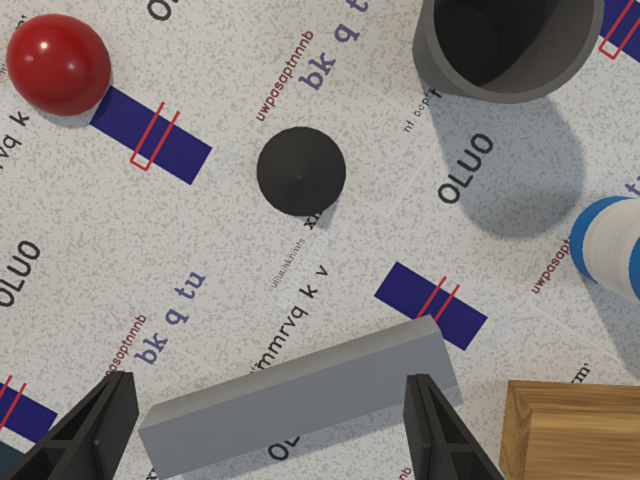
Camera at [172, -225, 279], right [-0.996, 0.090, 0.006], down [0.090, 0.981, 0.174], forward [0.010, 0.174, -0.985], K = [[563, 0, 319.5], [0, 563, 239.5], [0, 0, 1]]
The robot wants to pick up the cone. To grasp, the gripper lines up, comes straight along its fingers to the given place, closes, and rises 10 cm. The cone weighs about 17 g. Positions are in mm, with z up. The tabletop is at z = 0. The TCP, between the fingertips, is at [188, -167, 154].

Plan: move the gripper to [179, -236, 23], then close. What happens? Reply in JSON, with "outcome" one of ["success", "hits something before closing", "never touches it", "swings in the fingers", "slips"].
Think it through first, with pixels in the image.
Open fingertips: [227, 115] and [369, 117]
Their height above the table: 23 mm
Way in: clear.
Between the pads: nothing. They close 9 mm to the side of it.
Answer: {"outcome": "never touches it"}

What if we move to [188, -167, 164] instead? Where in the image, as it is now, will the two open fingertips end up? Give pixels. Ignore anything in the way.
[123, 412] and [411, 414]

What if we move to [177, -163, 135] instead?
[202, 370] and [435, 372]

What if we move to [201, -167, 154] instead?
[81, 397] and [349, 400]

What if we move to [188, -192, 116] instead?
[165, 256] and [379, 258]

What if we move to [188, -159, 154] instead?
[142, 426] and [406, 428]
